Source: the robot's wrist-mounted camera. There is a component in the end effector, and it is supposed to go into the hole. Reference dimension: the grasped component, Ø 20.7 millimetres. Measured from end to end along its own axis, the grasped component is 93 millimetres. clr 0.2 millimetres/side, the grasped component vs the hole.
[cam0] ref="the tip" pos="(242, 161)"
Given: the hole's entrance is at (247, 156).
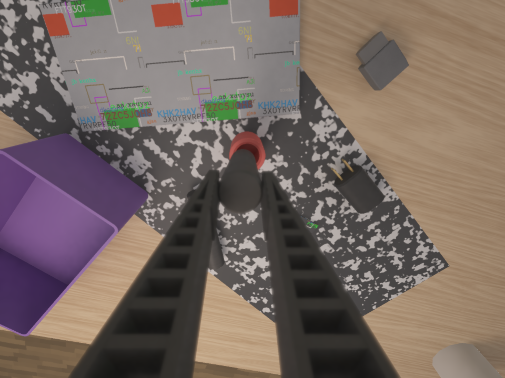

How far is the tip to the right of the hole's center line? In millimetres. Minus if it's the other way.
-4

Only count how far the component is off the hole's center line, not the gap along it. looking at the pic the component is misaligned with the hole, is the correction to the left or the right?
to the right

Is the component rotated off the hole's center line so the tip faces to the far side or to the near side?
Far side

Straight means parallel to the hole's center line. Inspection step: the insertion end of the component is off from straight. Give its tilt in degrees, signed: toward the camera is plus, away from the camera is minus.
-8°

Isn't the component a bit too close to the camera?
No

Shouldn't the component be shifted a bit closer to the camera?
Yes
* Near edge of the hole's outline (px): (246, 144)
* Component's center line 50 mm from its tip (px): (241, 173)
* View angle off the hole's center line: 15°
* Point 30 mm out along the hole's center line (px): (248, 167)
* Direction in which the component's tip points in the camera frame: [0.00, -0.26, 0.96]
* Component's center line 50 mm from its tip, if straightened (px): (243, 183)
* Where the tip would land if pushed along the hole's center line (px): (242, 159)
